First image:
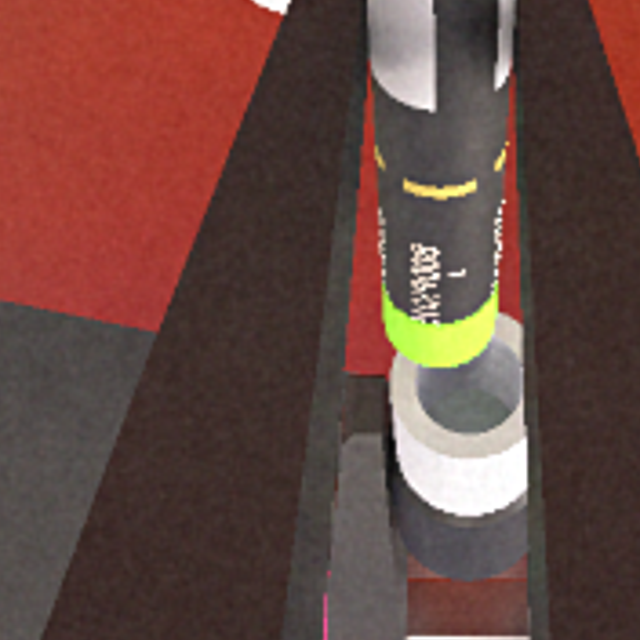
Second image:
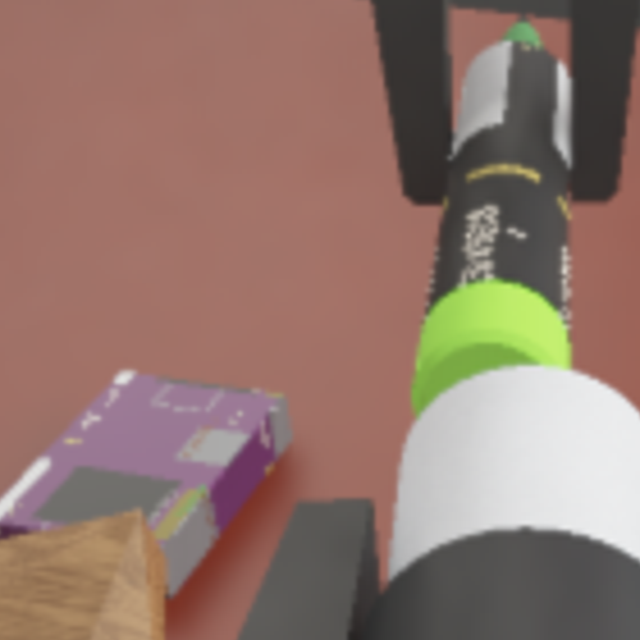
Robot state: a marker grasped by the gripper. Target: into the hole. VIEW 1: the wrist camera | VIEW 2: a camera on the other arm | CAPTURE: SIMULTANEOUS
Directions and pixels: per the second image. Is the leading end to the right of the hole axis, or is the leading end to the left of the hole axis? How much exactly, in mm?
4.2 mm left
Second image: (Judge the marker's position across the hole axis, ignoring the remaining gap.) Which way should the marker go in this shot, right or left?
It should go right.
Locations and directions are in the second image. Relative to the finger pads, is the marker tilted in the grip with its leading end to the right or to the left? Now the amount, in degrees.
1° left
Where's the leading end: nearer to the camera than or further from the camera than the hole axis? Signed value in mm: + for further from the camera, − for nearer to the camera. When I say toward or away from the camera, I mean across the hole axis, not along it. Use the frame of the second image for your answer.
2.5
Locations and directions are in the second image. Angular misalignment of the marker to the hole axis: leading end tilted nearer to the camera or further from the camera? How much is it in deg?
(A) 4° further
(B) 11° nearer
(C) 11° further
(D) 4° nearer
D
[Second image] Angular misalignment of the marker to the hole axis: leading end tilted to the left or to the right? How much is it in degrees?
1° left
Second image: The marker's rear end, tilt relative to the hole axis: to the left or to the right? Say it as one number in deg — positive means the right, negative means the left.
1
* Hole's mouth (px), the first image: (469, 380)
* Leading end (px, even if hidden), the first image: (439, 319)
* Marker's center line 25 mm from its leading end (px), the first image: (440, 221)
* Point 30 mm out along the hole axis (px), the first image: (470, 288)
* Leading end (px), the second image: (489, 403)
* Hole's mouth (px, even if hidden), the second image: (530, 476)
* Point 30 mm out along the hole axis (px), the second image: (533, 311)
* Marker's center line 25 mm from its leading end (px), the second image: (499, 294)
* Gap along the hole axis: 15.9 mm
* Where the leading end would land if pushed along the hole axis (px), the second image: (484, 497)
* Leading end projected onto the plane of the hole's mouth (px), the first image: (441, 365)
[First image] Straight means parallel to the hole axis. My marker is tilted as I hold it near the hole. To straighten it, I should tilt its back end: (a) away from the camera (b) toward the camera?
b
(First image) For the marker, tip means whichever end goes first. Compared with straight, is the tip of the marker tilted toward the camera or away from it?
The tip is tilted 4° toward the camera.
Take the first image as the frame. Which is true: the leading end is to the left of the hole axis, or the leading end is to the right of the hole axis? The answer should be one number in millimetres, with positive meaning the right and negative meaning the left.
-4.2
